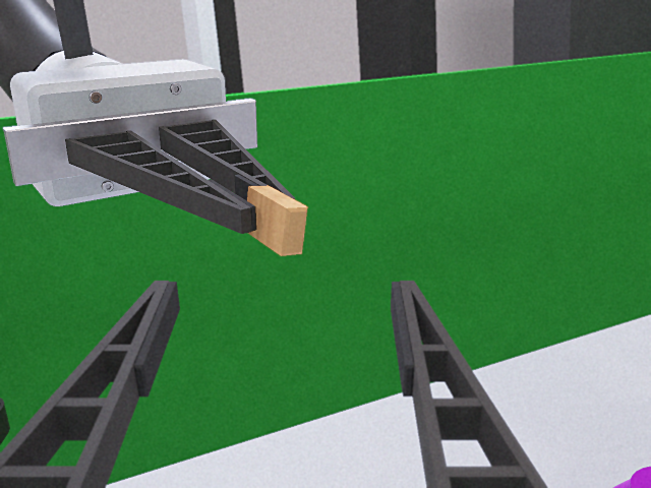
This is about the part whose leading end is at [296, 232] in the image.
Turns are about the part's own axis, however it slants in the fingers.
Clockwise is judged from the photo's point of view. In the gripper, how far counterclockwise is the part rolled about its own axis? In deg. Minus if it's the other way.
-8.6

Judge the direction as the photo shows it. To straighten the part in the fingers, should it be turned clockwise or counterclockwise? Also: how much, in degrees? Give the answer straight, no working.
counterclockwise, 8.6°

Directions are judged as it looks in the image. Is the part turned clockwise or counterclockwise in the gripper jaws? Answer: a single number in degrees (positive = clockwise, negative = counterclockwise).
8.6

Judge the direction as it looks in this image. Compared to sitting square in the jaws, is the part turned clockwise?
yes

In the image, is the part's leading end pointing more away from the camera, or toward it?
toward
